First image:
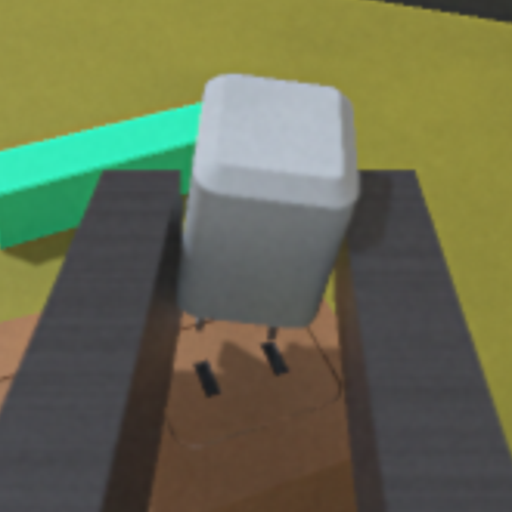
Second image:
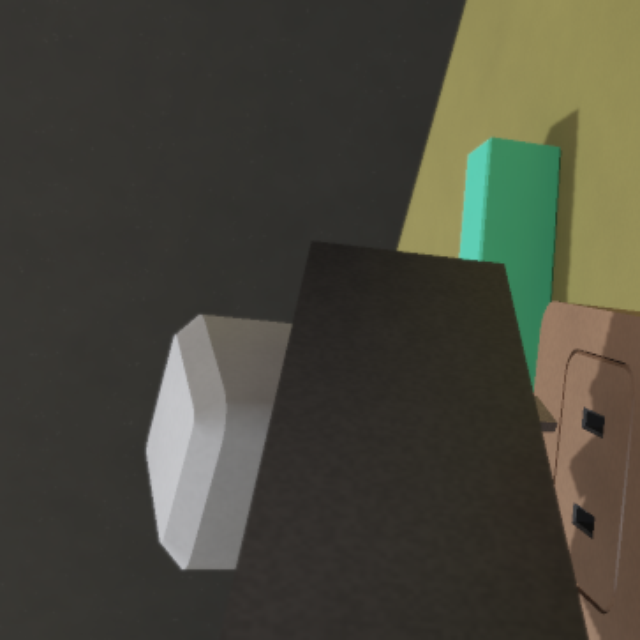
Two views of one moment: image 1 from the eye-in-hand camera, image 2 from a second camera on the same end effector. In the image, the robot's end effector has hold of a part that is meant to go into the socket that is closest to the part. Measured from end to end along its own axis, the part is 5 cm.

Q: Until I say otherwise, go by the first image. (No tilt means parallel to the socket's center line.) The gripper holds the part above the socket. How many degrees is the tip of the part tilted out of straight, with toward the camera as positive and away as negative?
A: -12°
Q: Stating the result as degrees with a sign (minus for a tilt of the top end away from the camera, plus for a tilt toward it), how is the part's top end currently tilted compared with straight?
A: +12°
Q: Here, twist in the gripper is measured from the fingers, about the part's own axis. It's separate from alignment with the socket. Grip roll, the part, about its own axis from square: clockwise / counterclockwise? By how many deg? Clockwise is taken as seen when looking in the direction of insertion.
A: Clockwise, 2°
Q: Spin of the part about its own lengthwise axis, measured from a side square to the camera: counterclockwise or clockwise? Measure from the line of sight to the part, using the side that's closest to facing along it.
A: Counterclockwise
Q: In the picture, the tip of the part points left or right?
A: left
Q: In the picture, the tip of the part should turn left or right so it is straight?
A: right
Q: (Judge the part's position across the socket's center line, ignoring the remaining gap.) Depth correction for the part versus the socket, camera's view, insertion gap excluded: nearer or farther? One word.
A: nearer
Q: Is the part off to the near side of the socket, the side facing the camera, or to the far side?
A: far
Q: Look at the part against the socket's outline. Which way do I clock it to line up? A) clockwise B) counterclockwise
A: B
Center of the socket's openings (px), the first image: (241, 367)
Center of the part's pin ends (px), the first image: (236, 320)
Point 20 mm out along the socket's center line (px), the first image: (247, 282)
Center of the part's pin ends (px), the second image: (533, 453)
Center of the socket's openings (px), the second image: (587, 471)
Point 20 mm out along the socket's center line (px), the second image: (442, 458)
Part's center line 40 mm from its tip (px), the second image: (250, 438)
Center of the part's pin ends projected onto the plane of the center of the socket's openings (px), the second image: (574, 457)
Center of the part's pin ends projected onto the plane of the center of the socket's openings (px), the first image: (234, 344)
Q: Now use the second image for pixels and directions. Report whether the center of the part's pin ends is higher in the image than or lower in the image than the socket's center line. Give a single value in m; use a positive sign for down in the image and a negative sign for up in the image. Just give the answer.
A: -0.002
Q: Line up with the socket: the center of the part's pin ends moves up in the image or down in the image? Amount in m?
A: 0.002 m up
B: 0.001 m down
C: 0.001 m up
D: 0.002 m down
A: D
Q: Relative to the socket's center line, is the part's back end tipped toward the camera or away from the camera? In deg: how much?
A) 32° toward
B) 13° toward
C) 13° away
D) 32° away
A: B
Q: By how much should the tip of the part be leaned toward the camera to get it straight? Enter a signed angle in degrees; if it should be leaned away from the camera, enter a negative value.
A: 13°
